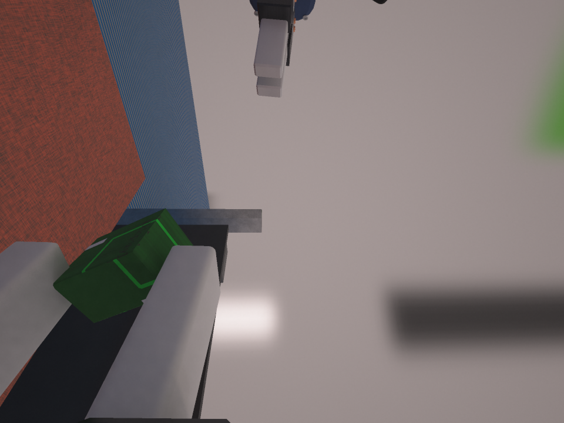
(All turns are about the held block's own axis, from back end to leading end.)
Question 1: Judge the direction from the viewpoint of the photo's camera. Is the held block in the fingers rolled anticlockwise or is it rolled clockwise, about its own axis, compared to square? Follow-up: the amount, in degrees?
anticlockwise, 26 deg
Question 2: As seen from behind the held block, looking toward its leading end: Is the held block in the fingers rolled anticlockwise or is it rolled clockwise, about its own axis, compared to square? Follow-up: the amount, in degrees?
anticlockwise, 26 deg
